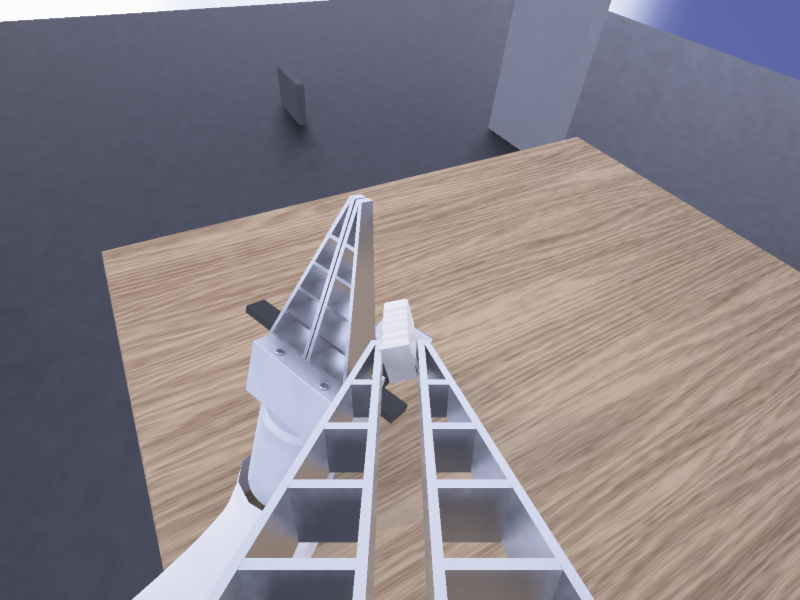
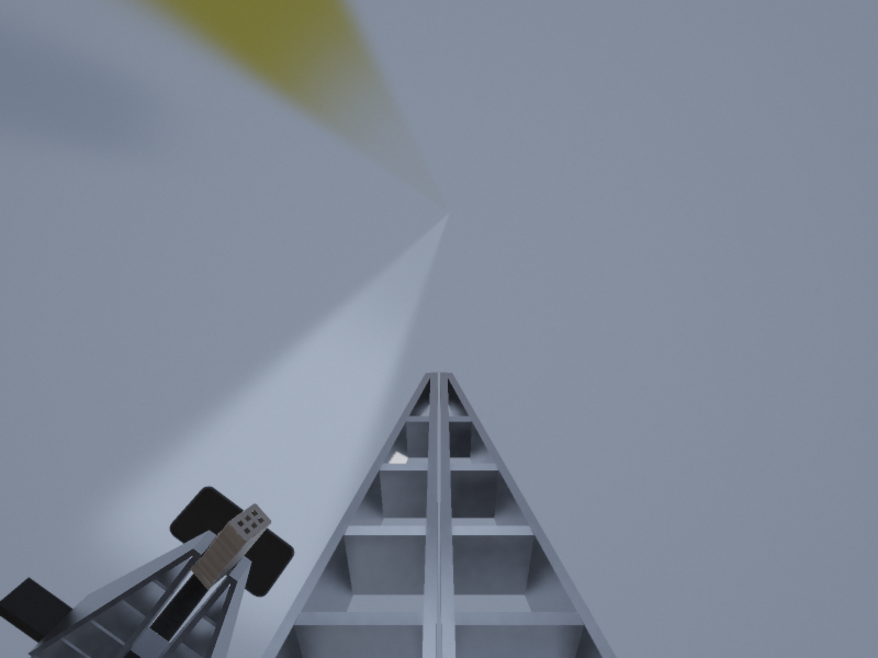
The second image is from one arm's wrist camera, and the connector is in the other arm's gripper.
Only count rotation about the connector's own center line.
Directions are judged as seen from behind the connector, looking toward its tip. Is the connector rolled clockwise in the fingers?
No

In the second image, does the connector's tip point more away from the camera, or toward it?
Toward

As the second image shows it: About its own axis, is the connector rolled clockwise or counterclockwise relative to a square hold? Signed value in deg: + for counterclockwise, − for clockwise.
-13
